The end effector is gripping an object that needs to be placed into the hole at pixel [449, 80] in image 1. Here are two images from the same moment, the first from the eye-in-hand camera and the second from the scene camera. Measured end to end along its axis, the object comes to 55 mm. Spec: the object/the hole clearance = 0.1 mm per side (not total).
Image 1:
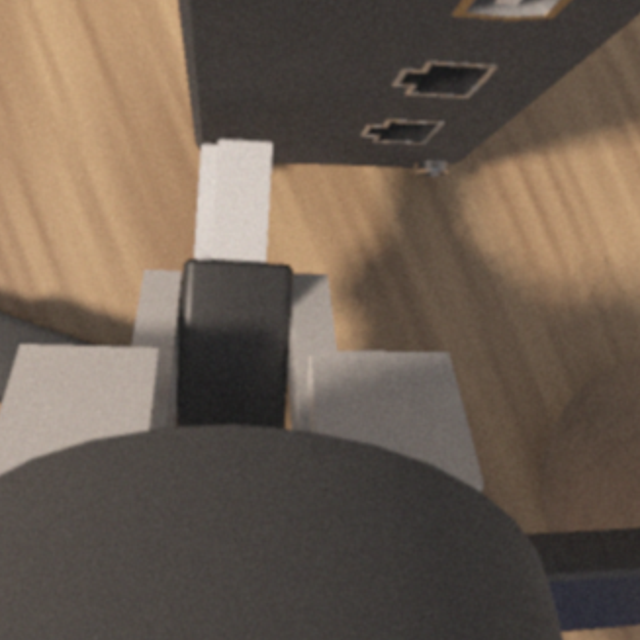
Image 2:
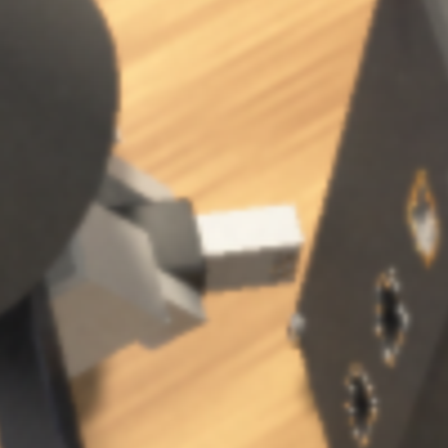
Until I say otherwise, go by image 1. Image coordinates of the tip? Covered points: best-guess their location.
x=244, y=149
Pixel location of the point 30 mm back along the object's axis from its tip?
x=232, y=383
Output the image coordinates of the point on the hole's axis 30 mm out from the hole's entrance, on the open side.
x=451, y=339
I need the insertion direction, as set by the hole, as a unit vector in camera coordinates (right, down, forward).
[0.02, -1.00, 0.08]
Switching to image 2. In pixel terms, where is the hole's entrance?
x=390, y=320
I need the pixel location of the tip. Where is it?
x=294, y=244
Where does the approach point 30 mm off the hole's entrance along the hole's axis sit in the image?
x=180, y=352
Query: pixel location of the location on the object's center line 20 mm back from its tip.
x=162, y=260
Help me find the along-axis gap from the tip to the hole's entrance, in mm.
6 mm
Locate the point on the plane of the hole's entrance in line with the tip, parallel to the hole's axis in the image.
x=331, y=238
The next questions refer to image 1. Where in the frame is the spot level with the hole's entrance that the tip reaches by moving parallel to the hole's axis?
x=245, y=107
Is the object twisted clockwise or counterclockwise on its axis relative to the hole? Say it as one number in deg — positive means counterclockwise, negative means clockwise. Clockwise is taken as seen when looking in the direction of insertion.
1
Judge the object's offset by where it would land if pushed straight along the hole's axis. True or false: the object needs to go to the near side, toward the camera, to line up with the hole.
True
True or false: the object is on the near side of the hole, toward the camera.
False
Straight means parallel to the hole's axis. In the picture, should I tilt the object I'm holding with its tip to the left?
Yes
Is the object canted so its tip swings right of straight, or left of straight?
Right
